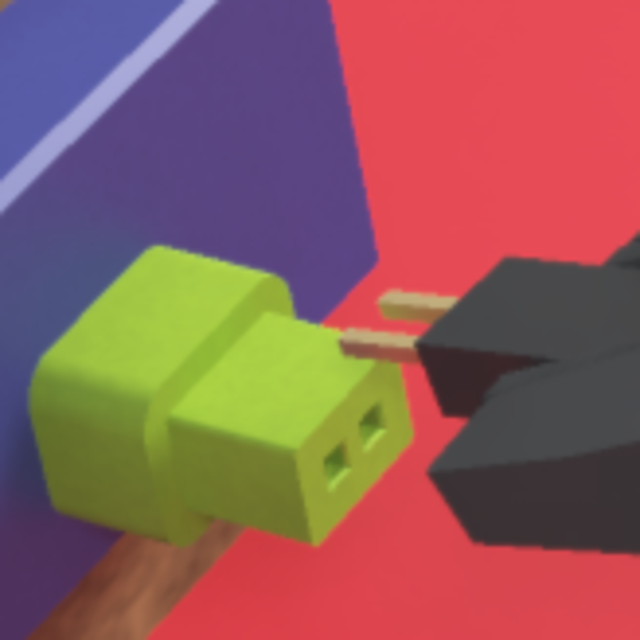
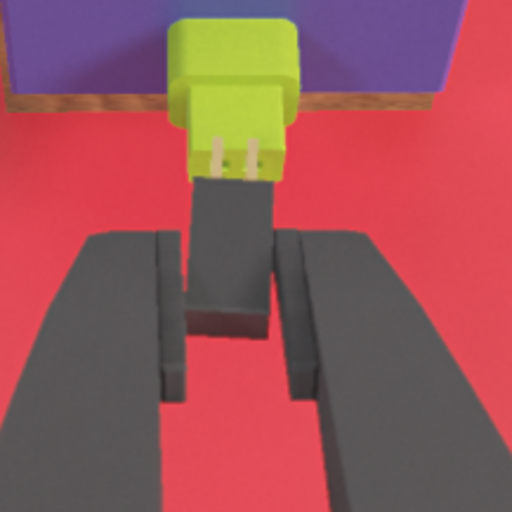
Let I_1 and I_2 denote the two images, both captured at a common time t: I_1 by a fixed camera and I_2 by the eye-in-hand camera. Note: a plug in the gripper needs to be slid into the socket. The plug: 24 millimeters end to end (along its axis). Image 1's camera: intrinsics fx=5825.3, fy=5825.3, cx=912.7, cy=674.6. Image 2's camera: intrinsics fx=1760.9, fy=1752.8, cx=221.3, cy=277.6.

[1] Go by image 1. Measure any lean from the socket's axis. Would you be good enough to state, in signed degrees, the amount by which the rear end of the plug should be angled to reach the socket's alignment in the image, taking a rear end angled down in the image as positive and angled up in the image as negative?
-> +6°

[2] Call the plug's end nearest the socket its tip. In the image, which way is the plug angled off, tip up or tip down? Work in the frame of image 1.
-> Tip down

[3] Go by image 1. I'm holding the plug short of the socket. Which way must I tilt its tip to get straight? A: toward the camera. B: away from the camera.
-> A

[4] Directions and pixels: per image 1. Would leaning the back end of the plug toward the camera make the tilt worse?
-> Yes

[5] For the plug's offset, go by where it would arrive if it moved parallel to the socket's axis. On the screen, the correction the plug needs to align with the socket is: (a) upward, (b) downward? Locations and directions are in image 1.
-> (b) downward

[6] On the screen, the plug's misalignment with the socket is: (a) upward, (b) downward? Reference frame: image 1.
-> (a) upward

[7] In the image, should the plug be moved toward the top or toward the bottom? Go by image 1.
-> Bottom

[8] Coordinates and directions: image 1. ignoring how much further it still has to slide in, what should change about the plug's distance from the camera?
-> make it farther

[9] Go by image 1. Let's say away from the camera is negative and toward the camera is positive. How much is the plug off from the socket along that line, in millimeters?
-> +6.8 mm

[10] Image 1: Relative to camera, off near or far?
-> Near
